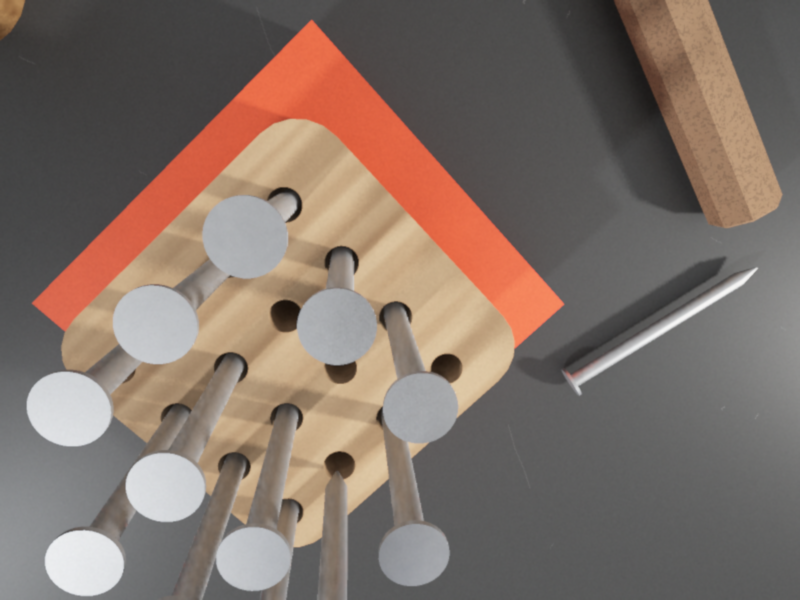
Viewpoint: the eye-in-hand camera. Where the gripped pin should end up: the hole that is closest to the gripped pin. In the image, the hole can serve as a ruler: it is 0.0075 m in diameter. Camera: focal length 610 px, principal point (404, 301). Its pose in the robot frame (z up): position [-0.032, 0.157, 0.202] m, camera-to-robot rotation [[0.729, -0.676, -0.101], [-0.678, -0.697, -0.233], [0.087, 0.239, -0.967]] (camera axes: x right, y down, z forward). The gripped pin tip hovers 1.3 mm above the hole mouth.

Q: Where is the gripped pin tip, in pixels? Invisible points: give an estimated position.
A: (337, 472)
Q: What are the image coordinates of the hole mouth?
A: (339, 465)
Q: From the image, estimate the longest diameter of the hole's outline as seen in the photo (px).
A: 32
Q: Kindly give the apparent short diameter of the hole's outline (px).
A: 29
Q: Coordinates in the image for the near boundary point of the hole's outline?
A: (339, 451)
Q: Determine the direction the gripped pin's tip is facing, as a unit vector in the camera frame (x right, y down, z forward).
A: [-0.09, -0.24, 0.97]
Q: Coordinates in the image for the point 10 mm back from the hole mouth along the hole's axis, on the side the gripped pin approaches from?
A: (338, 488)
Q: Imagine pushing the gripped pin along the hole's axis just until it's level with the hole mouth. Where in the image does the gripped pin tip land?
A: (337, 469)
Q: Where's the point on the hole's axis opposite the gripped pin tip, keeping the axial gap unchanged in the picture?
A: (339, 468)
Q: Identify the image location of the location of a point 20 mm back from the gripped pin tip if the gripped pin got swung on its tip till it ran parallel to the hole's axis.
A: (335, 523)
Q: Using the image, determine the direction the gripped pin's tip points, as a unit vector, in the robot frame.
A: [0.00, 0.00, -1.00]
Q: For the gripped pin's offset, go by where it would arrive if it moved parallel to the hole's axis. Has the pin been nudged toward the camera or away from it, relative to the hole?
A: Away from it
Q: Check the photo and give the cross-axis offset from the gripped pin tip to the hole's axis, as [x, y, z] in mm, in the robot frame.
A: [1.0, 0.3, 0.0]
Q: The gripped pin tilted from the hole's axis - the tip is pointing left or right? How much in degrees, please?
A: 0°
